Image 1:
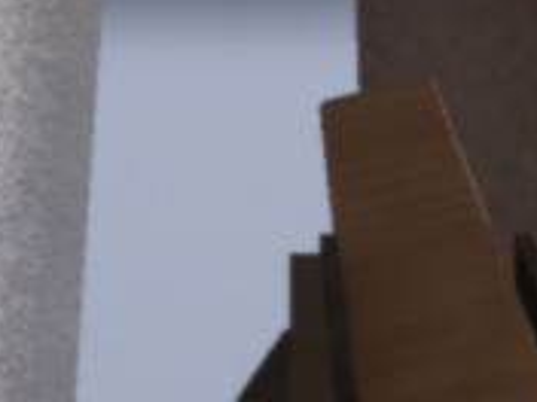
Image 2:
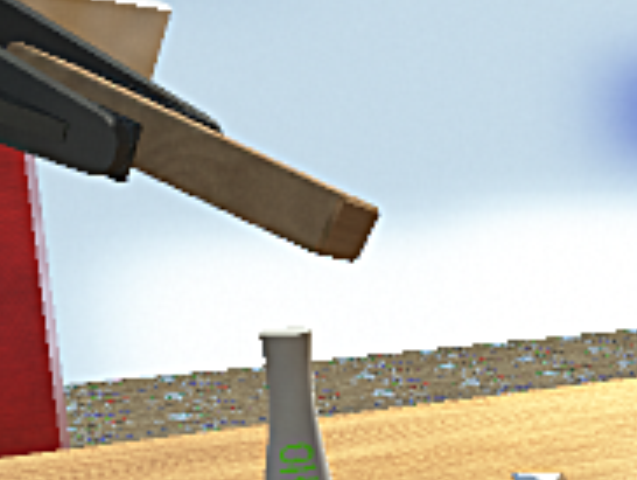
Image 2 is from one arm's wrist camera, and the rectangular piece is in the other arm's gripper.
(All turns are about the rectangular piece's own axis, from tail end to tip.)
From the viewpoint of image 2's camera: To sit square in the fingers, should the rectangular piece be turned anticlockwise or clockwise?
Anticlockwise
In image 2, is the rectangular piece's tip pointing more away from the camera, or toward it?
Toward
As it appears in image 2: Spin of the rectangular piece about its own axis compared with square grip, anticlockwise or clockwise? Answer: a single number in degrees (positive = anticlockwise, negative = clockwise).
-14
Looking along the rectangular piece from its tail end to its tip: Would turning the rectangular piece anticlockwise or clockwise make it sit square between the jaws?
Clockwise
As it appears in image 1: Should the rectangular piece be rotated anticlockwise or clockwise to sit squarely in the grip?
Clockwise
